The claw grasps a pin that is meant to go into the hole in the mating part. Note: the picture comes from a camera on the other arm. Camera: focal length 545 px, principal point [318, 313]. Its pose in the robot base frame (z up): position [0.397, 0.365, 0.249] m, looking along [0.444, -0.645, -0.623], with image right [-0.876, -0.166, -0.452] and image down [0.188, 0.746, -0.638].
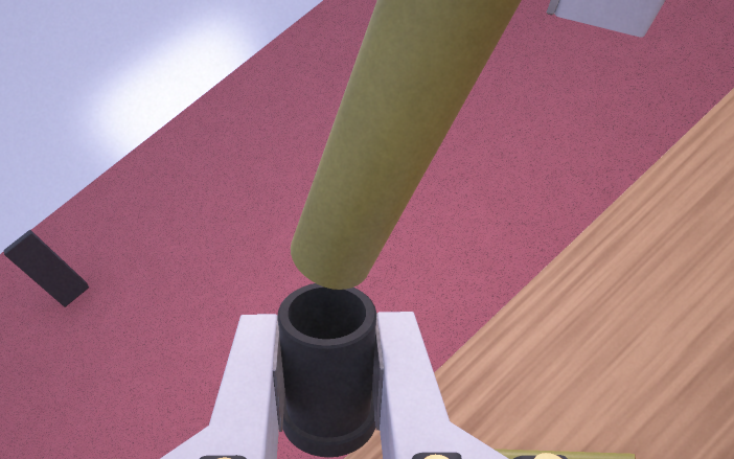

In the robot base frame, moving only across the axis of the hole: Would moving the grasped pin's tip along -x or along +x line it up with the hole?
+x

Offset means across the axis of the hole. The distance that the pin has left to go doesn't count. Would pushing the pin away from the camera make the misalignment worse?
No

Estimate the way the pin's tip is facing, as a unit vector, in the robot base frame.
[0.69, -0.04, -0.72]

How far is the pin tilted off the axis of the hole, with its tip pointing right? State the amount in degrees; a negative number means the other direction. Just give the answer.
-17

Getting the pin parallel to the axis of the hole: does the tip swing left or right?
right

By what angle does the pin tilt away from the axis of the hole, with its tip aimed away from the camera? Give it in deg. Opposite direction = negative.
13

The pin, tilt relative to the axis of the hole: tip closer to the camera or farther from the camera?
farther

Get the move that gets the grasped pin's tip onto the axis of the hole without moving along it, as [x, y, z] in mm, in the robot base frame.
[1.1, -1.8, 0.3]
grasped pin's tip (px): [330, 255]
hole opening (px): [327, 311]
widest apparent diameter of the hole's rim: 78 px
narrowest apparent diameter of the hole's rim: 52 px
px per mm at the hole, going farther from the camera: 3.7
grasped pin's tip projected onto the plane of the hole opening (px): [331, 319]
